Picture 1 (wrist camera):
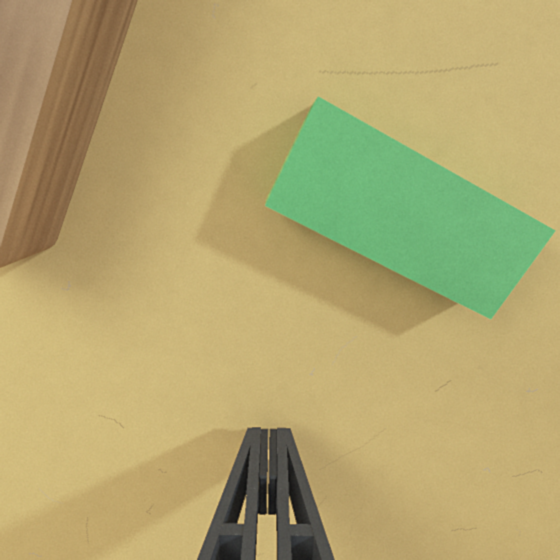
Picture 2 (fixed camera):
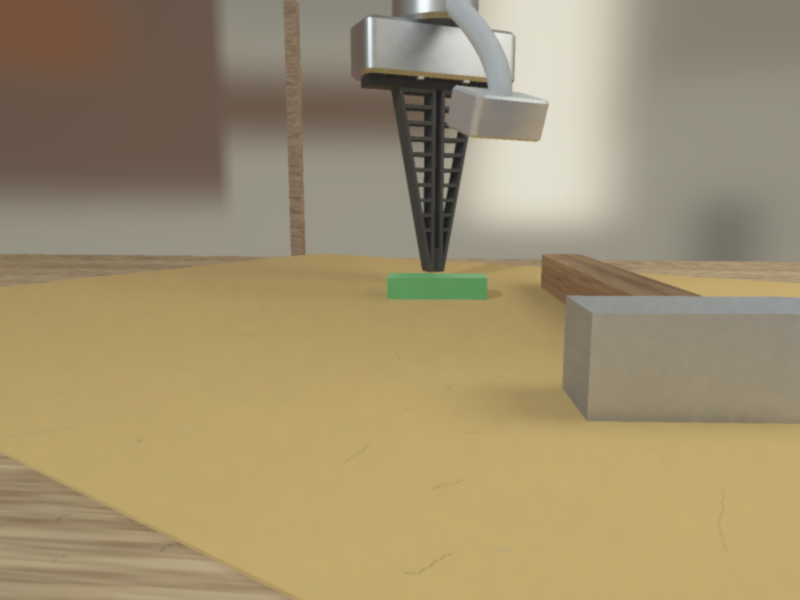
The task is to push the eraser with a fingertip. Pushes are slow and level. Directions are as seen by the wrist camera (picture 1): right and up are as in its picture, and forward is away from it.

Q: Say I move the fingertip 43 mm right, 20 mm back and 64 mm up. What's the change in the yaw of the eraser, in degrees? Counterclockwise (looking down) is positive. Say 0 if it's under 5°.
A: 37
